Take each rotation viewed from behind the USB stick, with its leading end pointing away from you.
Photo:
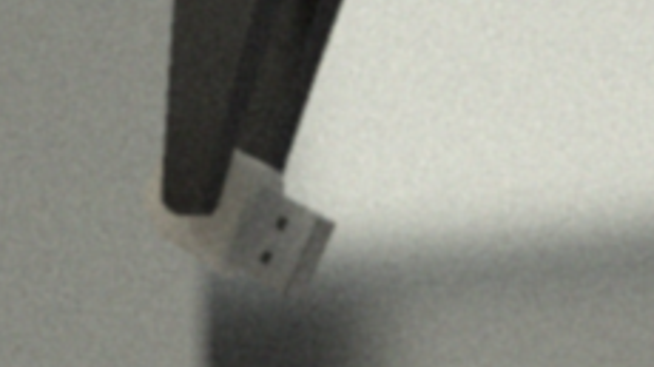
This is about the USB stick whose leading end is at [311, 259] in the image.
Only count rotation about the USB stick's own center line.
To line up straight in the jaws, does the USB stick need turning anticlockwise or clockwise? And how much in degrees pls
9° anticlockwise

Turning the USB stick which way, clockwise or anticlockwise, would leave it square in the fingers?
anticlockwise
